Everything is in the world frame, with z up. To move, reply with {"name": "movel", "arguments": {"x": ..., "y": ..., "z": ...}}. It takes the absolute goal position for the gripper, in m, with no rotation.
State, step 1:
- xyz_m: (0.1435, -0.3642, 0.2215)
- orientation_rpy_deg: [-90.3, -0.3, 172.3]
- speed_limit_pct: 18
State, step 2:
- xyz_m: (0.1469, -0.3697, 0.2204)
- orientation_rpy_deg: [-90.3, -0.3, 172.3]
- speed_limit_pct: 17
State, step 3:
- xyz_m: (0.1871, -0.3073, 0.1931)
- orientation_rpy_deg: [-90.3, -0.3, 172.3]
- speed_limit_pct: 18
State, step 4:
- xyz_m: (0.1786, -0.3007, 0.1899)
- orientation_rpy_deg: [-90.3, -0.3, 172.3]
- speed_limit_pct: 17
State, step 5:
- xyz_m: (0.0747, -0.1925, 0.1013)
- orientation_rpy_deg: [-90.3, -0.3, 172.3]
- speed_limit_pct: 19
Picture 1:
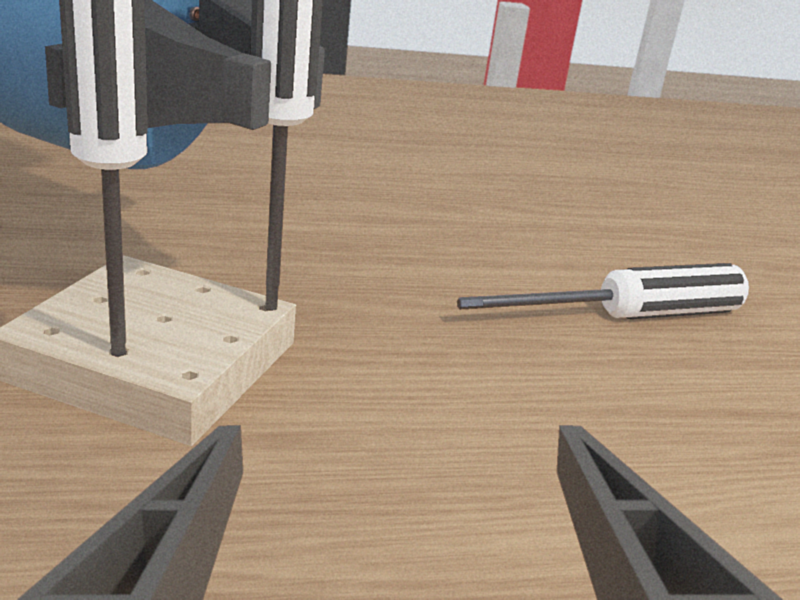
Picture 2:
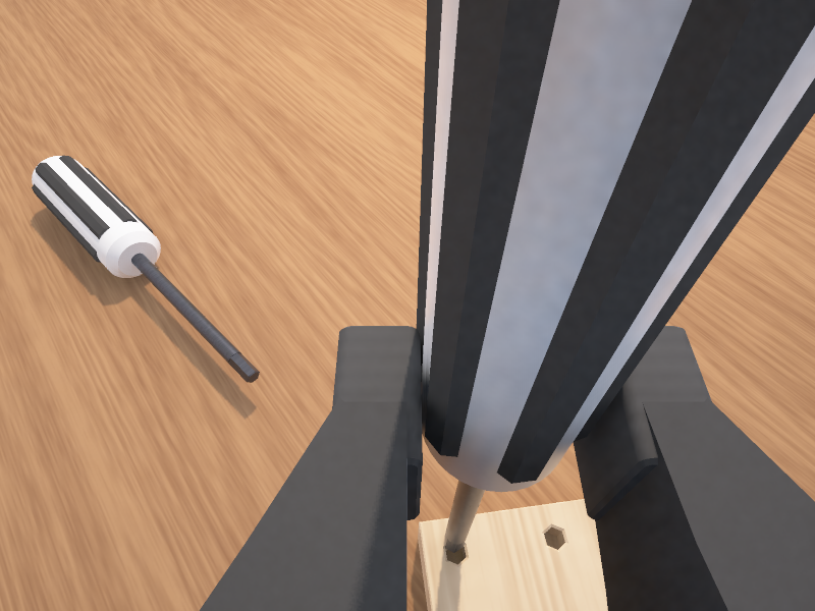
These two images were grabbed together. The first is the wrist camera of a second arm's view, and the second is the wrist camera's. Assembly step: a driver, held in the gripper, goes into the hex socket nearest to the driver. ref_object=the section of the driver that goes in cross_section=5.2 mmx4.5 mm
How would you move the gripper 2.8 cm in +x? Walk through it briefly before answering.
Now at (0.0747, -0.1925, 0.1013)
Move by (0.0280, 0.0000, 0.0000)
x: 0.0747 + 0.0280 = 0.1027
y: -0.1925 + 0.0000 = -0.1925
z: 0.1013 + 0.0000 = 0.1013
Answer: {"name": "movel", "arguments": {"x": 0.1027, "y": -0.1925, "z": 0.1013}}

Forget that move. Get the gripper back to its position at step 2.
{"name": "movel", "arguments": {"x": 0.1469, "y": -0.3697, "z": 0.2204}}
